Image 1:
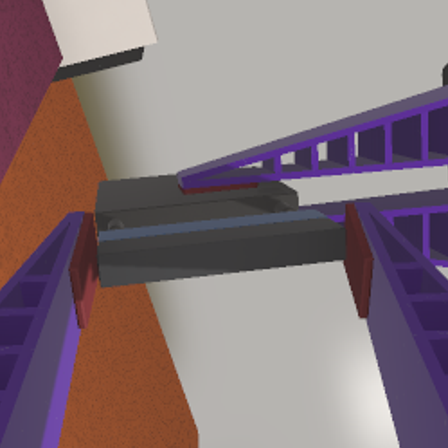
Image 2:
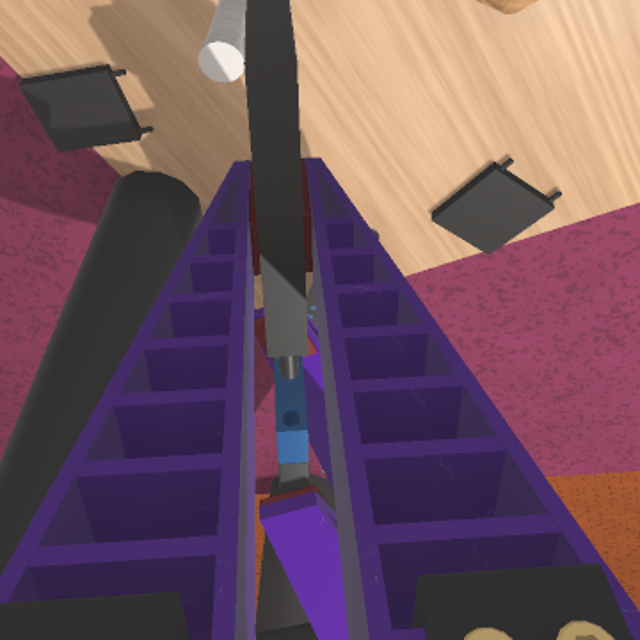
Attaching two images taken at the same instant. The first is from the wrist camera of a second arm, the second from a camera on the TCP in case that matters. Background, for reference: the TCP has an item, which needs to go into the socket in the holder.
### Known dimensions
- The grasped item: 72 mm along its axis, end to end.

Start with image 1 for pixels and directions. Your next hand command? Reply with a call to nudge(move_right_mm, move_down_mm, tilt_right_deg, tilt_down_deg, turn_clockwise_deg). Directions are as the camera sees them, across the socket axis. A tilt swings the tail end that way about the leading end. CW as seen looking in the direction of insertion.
nudge(-0.1, -0.1, 0, 0, 0)
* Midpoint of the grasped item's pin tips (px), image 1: [203, 224]
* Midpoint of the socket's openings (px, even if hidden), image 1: [210, 234]
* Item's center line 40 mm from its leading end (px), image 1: [188, 199]
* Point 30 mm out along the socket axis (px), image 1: [196, 213]
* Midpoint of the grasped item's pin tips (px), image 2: [285, 304]
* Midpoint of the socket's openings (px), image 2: [287, 346]
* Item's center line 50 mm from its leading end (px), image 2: [274, 113]
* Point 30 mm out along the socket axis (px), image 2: [282, 250]
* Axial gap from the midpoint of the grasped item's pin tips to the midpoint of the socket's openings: 13.9 mm
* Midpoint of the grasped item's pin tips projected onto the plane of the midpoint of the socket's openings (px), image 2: [287, 346]
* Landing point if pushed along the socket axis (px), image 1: [210, 234]
